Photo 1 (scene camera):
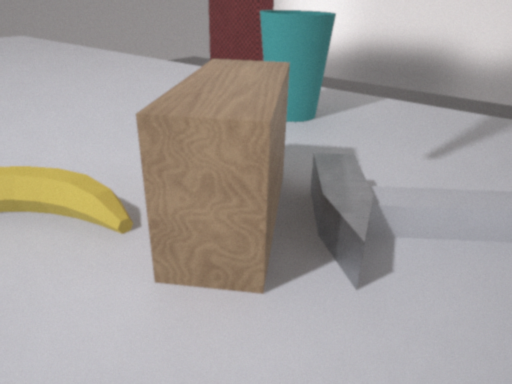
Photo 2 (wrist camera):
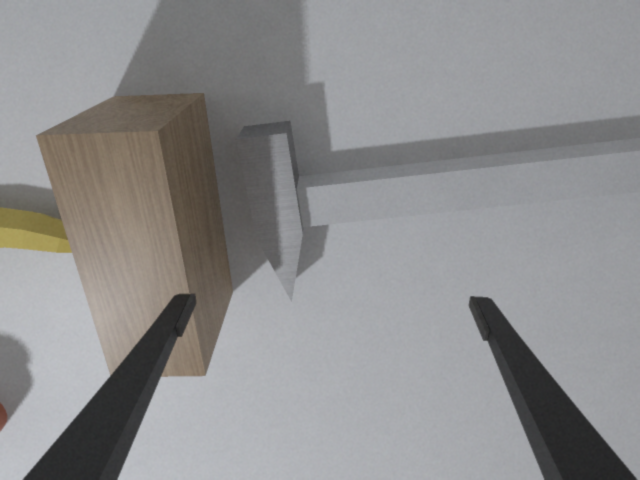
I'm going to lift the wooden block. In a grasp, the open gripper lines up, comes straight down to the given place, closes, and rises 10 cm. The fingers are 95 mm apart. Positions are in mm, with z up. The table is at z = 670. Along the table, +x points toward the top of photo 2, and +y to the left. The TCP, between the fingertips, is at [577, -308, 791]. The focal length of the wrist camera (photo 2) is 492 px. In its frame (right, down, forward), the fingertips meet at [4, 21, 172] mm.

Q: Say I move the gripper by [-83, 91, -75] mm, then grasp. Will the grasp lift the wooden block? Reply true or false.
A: false

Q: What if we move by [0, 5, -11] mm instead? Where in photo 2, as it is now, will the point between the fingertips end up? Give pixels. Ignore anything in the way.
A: [318, 282]

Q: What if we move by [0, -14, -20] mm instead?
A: [367, 270]
